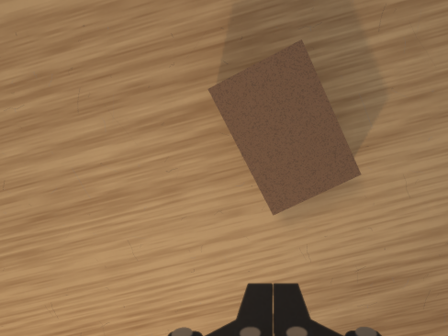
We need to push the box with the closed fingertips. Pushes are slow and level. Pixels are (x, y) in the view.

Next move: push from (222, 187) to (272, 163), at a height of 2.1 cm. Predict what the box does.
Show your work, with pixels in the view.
In the view, it goes mostly right.
The center of mass is at (285, 129).
The push's line passes below the center of mass.
Pushing right, below the center of mass, turns it counterclockwise.
Answer: It slides, and turns counterclockwise by about 15° (seen from above).
